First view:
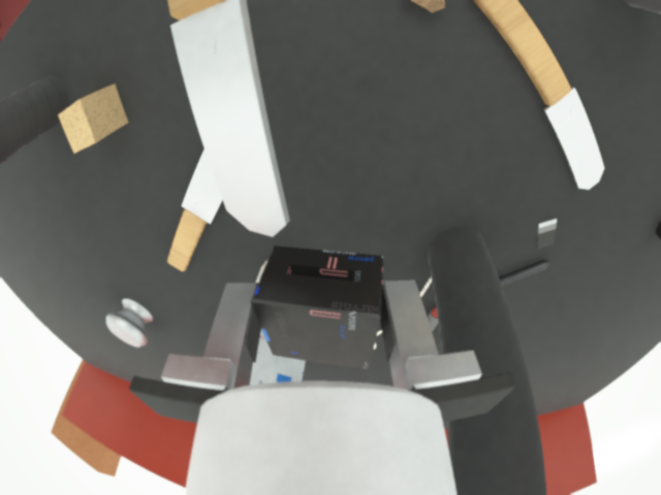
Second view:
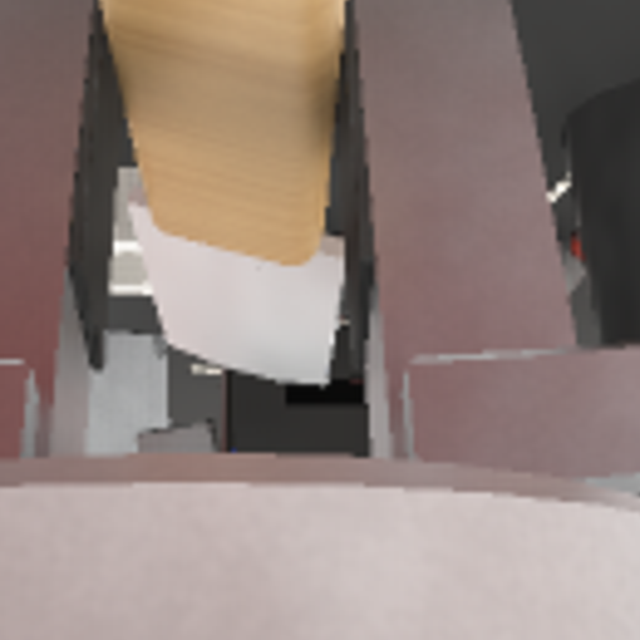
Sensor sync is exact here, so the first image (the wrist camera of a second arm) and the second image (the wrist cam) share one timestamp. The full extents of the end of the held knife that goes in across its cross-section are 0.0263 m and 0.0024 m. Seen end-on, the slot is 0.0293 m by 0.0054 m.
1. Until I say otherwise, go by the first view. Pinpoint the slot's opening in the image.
(324, 272)
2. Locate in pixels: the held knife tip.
(261, 232)
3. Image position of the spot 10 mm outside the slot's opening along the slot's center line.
(323, 254)
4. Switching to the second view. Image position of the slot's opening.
(366, 391)
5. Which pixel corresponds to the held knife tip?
(248, 369)
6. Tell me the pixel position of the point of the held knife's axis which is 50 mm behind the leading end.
(242, 283)
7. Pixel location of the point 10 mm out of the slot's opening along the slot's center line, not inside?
(372, 376)
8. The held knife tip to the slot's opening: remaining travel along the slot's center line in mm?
19.1 mm
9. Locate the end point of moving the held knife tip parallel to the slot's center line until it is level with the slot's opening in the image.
(244, 397)
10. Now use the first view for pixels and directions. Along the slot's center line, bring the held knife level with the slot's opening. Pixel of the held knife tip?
(270, 268)
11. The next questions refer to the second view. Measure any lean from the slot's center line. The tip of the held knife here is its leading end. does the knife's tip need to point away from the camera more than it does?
no
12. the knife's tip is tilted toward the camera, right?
no
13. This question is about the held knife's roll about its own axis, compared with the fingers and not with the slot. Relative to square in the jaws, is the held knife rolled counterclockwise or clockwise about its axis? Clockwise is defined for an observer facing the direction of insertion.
clockwise
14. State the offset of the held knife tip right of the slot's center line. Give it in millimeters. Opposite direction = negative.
-20.5
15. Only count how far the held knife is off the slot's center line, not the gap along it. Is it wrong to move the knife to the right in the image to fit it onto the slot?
No
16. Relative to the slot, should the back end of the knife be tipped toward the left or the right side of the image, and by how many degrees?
Toward the right side, 3 degrees
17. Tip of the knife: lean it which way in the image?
Left
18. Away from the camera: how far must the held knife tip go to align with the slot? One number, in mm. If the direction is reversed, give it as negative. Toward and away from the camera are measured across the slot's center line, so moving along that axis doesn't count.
7.8
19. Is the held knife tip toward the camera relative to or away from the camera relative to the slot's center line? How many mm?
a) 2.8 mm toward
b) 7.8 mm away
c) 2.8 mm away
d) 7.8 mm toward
d
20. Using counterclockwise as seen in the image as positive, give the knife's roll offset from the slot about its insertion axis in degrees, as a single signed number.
-16
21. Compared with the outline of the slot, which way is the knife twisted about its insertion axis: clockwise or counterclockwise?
It's twisted clockwise.
